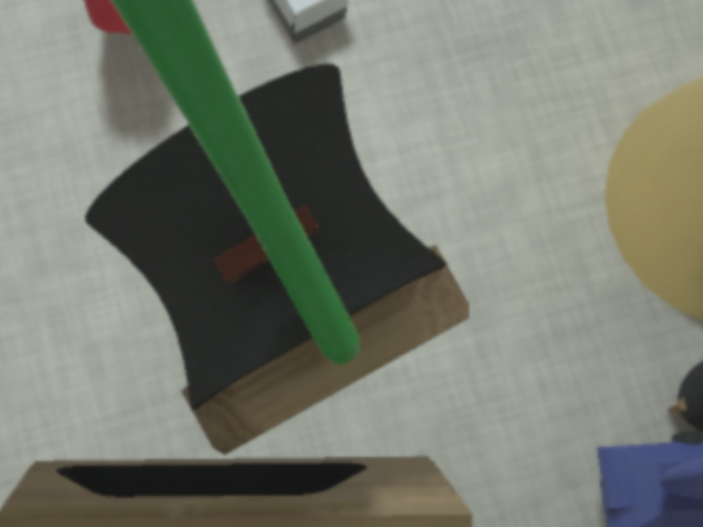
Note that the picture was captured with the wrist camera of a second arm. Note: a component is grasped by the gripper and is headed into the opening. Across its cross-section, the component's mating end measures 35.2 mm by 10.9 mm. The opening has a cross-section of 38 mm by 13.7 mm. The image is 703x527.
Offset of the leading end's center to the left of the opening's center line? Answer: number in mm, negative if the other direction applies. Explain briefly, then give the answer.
Leading end at [345, 388], opening at [211, 479]
Gap along the axis ≈ 10.5 mm
Pushed straight in, it lands at [343, 474]
Its miss has a component of 132.3 px right
Scale that way ≈ 8.45 px/mm
Offset = 132.3 / 8.45 = 15.7 mm
Answer: -15.7
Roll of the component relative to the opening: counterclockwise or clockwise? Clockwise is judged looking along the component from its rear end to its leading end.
clockwise
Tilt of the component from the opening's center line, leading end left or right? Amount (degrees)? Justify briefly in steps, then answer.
Leading end at [345, 388]
10 mm back along its center line: [303, 312]
If it were straight, that would be at [346, 301]
The difference has a component of 42.7 px left
At about 8.73 px/mm, that's 42.7 / 8.73 = 4.9 mm
Its rear end leans asin(4.9 / 10) = 29° that way, so its leading end points right
Answer: right, 29°
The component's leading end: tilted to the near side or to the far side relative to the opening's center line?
near side
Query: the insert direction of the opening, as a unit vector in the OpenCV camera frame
[0.01, 0.96, 0.27]
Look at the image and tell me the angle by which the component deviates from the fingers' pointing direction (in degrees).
28°
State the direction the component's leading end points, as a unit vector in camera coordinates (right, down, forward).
[0.49, 0.87, 0.01]
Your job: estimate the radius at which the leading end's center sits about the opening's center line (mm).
15.8 mm
